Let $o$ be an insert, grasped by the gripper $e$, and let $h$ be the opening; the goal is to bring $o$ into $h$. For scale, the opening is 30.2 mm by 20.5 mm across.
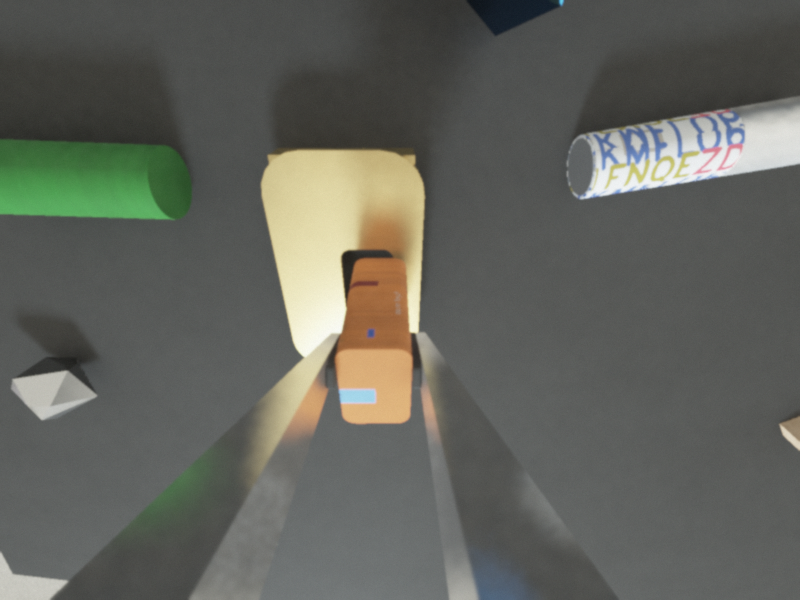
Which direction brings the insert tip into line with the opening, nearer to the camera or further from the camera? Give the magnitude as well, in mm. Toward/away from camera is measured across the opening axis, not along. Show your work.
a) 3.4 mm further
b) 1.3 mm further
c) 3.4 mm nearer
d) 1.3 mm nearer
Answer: Leading end at (381, 291), opening at (368, 283)
Gap along the axis ≈ 3.3 mm
Pushed straight in, it lands at (381, 287)
Its miss has a component of 2.8 px further from the camera
Scale that way ≈ 2.11 px/mm
Offset = 2.8 / 2.11 = 1.3 mm
So: d

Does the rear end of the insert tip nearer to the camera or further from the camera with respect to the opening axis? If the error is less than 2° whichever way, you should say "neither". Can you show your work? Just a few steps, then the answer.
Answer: Leading end at (381, 291)
50 mm back along its center line: (375, 389)
If it were straight, that would be at (375, 389)
The difference has a component of 0.0 px further from the camera
At about 2.48 px/mm, that's 0.0 / 2.48 = 0.0 mm
Its rear end leans asin(0.0 / 50) = 0° that way
So: neither

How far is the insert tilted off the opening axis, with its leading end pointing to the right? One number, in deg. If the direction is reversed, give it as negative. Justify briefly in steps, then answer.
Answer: Leading end at (381, 291)
50 mm back along its center line: (375, 389)
If it were straight, that would be at (375, 389)
The difference has a component of 0.2 px to the left
At about 3.62 px/mm, that's 0.2 / 3.62 = 0.1 mm
Its rear end leans asin(0.1 / 50) = 0° that way
So: 0

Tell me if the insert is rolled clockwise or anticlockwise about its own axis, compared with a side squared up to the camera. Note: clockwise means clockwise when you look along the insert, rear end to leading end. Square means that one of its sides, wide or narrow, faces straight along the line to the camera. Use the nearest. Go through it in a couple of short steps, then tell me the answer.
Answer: Across its leading end, its midline runs from (356, 291) to (405, 291)
Square to the camera, that would run from (356, 290) to (405, 293)
So it's rolled about 4° anticlockwise
So: Anticlockwise

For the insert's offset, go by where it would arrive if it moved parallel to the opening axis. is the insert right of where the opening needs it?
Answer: yes

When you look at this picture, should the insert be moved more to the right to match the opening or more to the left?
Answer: left
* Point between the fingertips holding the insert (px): (378, 339)
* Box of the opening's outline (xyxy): [339, 249, 393, 313]
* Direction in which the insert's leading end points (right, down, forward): [-0.01, -0.56, 0.83]
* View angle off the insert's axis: 33°
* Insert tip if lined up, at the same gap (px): (367, 287)
